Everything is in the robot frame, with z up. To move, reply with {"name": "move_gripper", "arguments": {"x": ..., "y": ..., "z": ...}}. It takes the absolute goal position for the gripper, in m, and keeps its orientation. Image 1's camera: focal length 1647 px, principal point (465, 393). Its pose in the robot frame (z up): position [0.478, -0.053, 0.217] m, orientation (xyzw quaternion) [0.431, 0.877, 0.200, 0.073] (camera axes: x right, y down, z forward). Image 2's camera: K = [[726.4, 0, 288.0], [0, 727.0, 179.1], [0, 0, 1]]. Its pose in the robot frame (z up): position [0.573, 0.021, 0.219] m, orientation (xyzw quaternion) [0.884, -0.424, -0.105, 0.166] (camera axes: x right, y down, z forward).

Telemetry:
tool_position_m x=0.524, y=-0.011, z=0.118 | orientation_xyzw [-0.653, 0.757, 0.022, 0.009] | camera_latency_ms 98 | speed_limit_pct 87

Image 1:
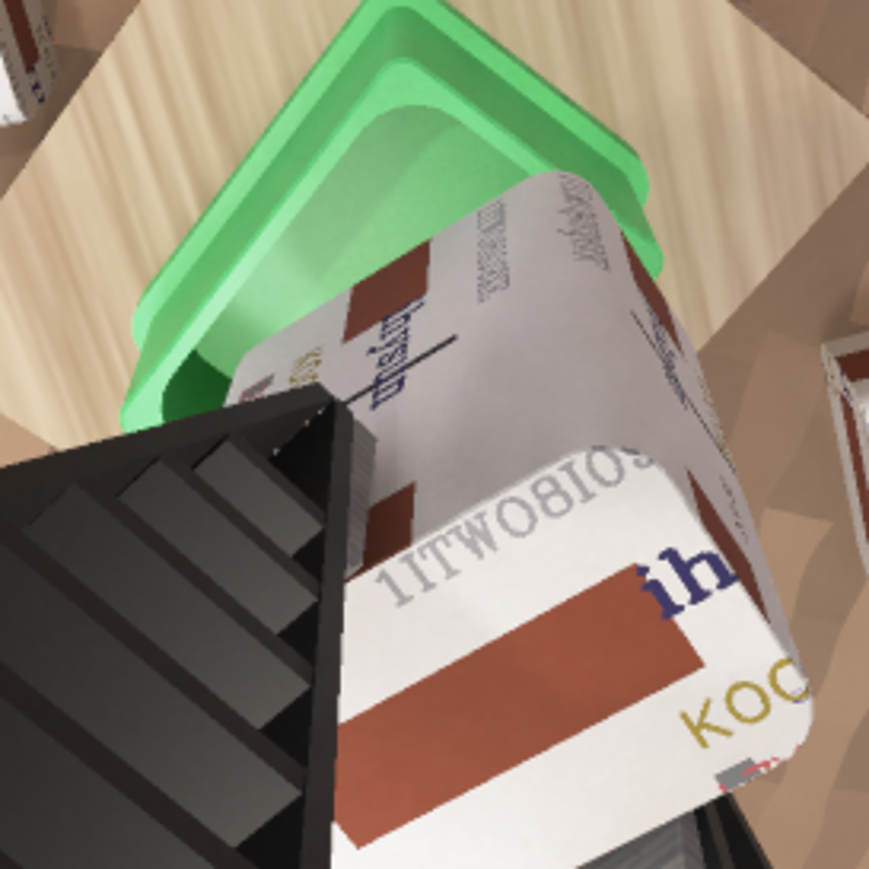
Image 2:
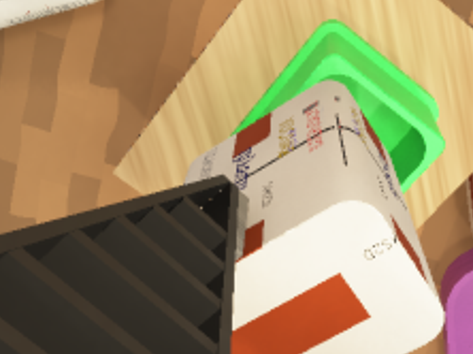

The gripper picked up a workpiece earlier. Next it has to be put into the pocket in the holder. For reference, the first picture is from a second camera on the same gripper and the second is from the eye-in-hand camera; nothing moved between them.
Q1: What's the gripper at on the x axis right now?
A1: 0.524 m
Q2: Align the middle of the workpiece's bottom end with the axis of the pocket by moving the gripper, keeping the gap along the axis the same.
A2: {"name": "move_gripper", "arguments": {"x": 0.527, "y": -0.018, "z": 0.118}}
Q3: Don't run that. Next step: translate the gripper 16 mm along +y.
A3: {"name": "move_gripper", "arguments": {"x": 0.524, "y": 0.005, "z": 0.118}}
